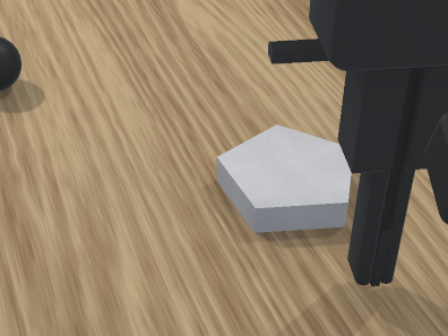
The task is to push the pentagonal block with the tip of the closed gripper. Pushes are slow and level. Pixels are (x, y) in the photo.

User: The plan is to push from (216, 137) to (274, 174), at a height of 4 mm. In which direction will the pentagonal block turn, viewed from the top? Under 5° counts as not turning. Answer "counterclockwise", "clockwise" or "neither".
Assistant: neither
